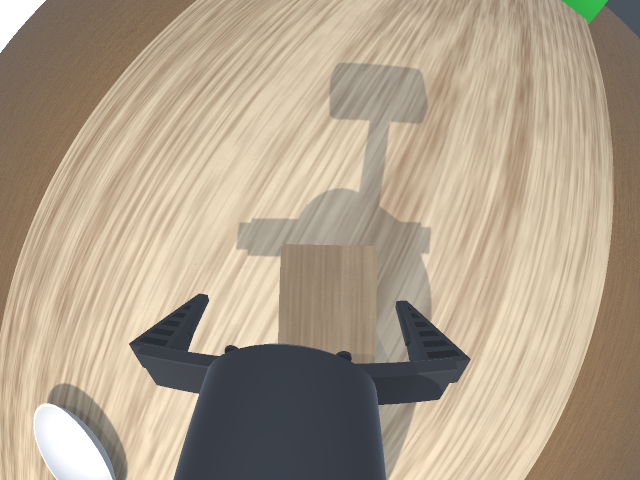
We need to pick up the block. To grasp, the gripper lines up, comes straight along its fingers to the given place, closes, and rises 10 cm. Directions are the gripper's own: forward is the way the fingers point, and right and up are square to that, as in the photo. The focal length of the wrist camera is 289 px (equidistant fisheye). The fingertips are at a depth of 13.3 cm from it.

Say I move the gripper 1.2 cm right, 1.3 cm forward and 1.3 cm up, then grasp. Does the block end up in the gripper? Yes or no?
No
